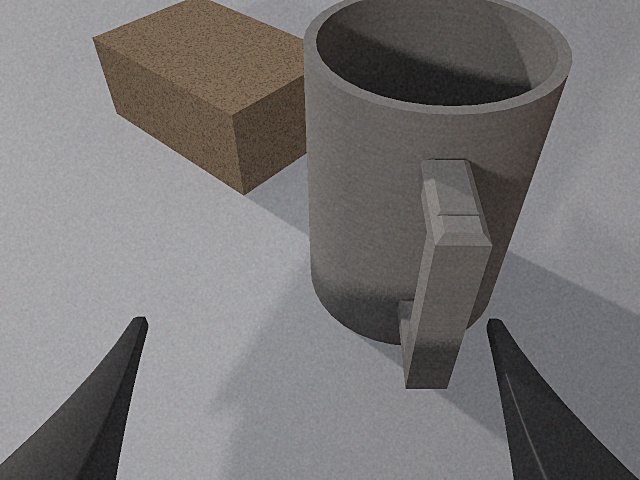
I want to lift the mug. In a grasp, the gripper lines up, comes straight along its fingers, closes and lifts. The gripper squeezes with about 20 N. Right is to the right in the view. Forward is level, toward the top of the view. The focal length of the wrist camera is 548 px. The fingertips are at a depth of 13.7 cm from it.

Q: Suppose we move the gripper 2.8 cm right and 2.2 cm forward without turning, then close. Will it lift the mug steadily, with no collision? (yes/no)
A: yes

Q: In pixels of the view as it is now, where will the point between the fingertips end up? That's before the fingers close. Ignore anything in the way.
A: [416, 255]

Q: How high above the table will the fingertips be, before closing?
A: 5.3 cm

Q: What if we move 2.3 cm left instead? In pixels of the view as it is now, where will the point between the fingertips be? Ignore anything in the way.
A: [226, 322]

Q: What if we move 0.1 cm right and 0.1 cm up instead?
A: [320, 319]

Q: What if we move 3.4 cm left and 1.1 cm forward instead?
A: [187, 286]

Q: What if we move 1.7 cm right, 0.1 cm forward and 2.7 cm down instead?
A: [376, 373]

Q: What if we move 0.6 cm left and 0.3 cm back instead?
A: [292, 330]

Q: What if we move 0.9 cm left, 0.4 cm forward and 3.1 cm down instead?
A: [288, 372]

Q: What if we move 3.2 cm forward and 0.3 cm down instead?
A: [317, 237]

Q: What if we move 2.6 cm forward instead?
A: [316, 245]
